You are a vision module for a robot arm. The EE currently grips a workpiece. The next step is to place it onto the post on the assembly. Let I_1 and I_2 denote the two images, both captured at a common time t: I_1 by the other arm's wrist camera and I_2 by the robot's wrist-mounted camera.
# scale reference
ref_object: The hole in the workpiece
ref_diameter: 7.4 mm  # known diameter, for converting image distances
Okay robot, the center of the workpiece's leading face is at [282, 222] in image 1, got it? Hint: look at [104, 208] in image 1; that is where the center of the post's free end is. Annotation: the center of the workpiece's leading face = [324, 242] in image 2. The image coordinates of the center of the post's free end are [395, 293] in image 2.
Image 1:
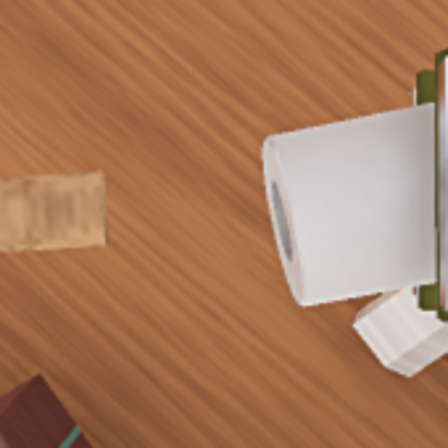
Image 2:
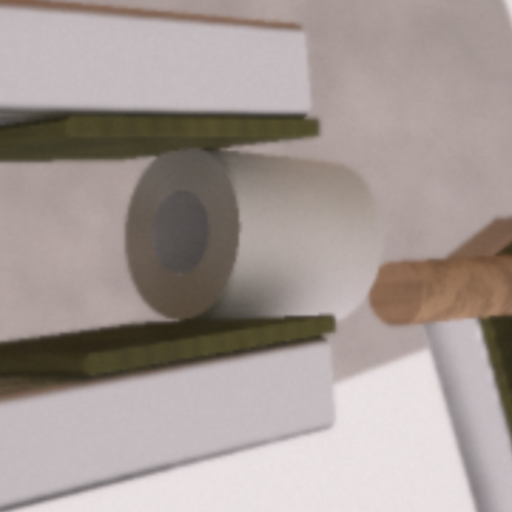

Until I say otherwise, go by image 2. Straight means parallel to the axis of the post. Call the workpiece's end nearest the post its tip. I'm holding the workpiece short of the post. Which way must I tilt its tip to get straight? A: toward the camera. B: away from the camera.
B

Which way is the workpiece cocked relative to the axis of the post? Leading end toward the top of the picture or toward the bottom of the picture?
down

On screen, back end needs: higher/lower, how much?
Lower, 5°

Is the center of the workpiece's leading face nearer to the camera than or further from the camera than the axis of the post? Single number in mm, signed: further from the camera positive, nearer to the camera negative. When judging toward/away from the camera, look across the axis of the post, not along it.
-2.2

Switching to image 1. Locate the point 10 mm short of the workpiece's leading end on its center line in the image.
[403, 198]

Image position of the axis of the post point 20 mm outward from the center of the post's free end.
[353, 191]

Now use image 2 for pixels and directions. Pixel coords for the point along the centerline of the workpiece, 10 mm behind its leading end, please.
[246, 237]

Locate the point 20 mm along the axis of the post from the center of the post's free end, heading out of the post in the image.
[273, 304]

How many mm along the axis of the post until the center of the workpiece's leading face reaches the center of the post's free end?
14.5 mm

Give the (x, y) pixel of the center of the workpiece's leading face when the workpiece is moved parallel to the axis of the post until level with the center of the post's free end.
[410, 239]

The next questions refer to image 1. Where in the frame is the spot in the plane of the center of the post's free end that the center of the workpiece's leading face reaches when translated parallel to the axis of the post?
[110, 232]
